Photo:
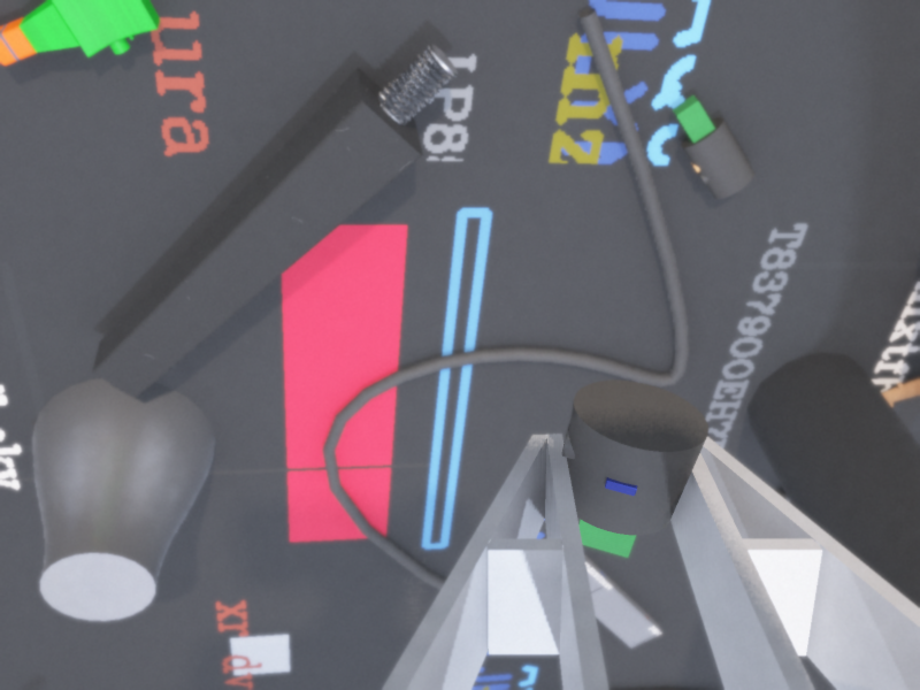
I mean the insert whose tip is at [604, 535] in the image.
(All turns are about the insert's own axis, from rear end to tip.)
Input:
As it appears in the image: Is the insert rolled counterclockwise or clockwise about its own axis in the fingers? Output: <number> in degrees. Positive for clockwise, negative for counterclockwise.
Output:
17
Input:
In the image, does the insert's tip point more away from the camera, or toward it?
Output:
away
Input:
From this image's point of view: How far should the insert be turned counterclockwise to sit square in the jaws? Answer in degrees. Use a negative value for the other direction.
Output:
17
